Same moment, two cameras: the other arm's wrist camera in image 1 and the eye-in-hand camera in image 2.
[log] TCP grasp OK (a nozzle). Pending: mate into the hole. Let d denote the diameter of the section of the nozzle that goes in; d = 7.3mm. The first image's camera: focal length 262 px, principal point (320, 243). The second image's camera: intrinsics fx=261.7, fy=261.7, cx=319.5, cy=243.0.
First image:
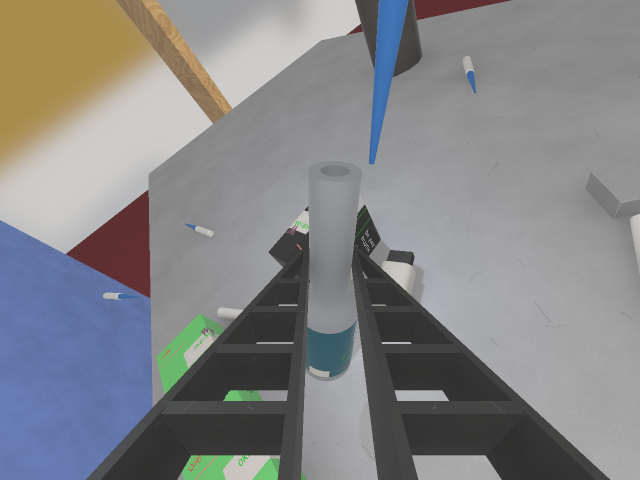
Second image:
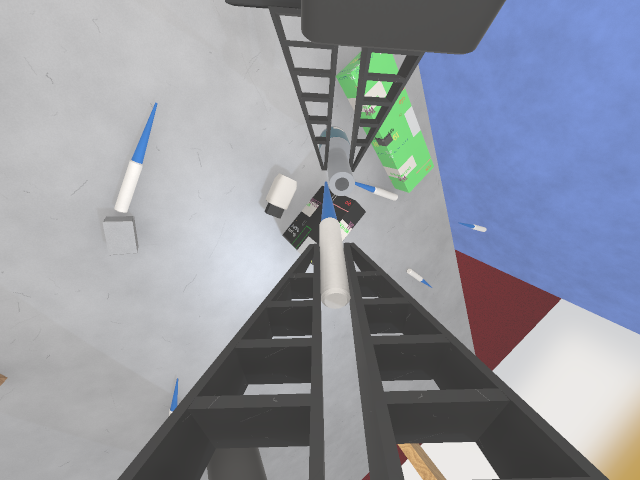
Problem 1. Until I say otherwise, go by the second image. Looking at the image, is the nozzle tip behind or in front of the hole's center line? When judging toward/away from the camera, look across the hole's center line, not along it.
In front
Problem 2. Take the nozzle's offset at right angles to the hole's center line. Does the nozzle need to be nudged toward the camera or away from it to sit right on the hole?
Away from it
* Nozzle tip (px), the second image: (326, 182)
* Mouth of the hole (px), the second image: (342, 184)
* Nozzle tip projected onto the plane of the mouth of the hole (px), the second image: (325, 180)
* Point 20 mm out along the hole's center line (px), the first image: (339, 84)
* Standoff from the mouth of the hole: 2.7 mm
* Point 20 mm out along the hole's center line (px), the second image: (345, 199)
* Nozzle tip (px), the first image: (371, 163)
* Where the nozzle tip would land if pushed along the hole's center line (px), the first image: (370, 173)
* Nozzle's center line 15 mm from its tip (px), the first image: (380, 98)
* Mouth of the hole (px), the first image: (335, 170)
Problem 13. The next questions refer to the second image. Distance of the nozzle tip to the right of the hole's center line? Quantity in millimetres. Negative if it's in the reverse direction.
-8.7
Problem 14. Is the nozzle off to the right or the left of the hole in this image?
The left
